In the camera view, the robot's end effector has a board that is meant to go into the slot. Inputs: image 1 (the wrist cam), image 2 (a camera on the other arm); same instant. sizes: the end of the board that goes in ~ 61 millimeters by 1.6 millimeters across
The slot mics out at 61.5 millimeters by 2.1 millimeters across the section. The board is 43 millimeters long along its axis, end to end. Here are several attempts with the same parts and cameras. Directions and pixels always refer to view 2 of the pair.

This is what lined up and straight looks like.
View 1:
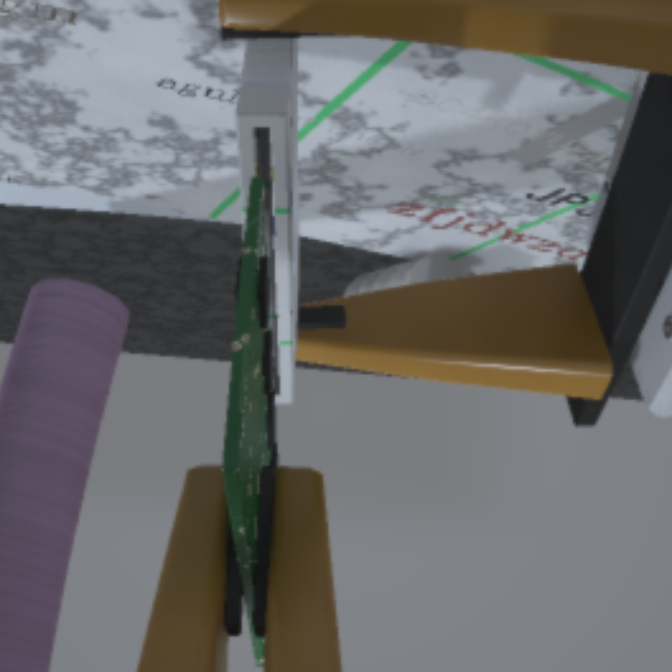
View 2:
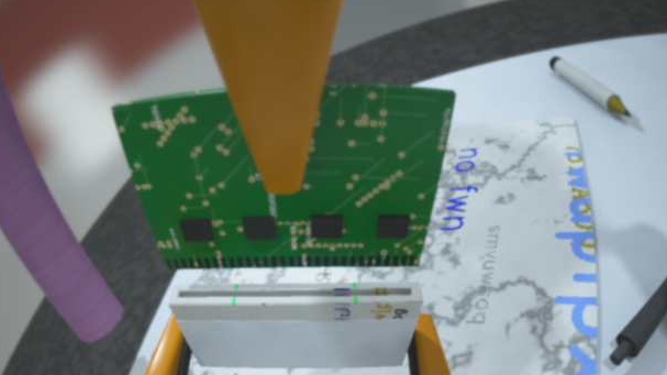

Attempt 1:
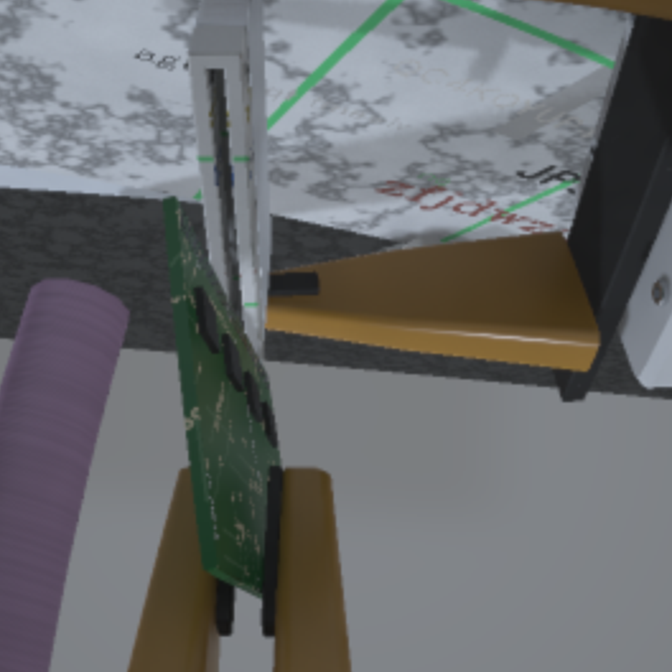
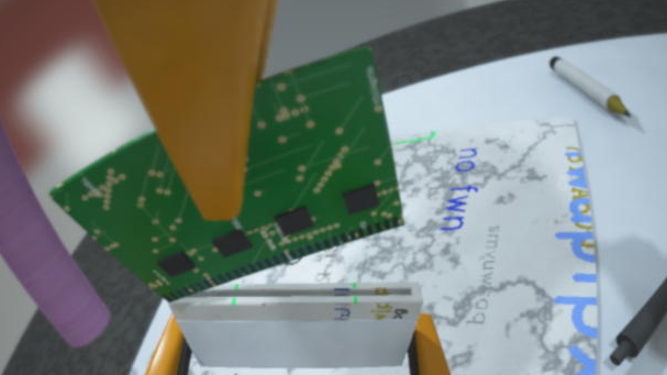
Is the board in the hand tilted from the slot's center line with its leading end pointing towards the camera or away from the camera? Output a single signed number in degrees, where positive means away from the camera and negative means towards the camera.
+8
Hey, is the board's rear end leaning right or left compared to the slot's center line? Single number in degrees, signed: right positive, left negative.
-17
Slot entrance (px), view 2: (292,292)
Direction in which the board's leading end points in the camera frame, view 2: [0.26, 0.49, 0.83]
